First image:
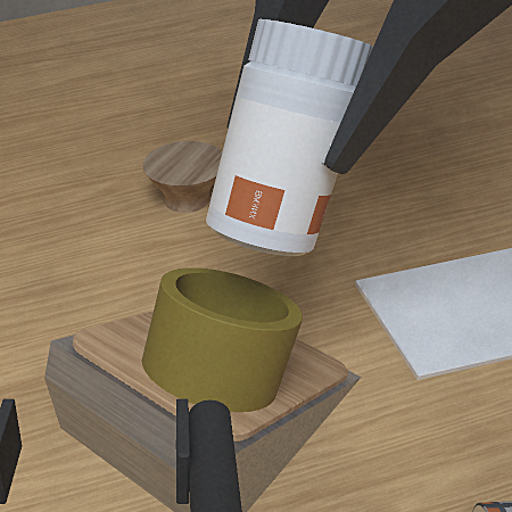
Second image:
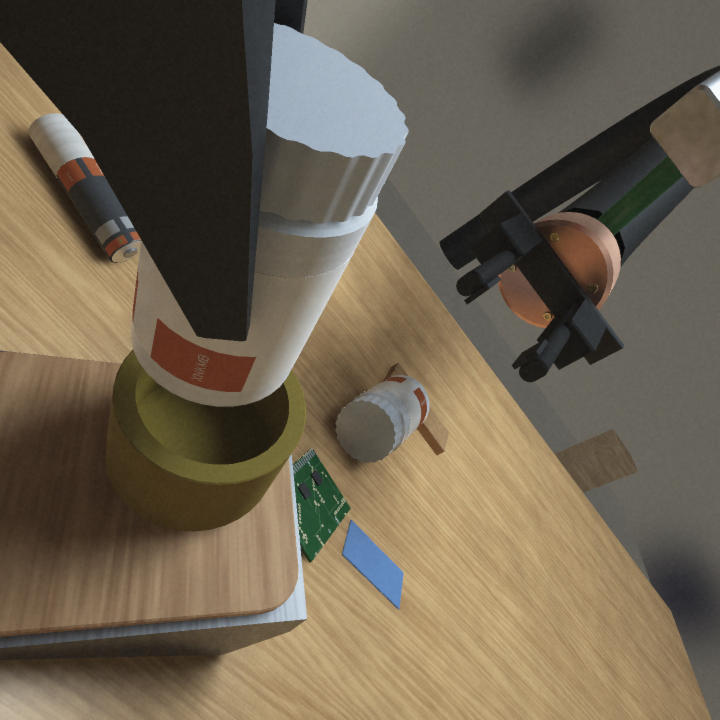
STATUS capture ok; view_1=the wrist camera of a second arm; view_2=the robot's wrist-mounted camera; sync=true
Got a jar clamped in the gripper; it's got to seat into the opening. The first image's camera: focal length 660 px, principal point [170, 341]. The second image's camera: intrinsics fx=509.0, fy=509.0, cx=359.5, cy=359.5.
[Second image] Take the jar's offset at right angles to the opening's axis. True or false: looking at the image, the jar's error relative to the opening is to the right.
False
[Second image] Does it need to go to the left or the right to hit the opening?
right
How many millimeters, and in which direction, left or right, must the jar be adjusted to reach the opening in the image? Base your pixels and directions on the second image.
5 mm, right
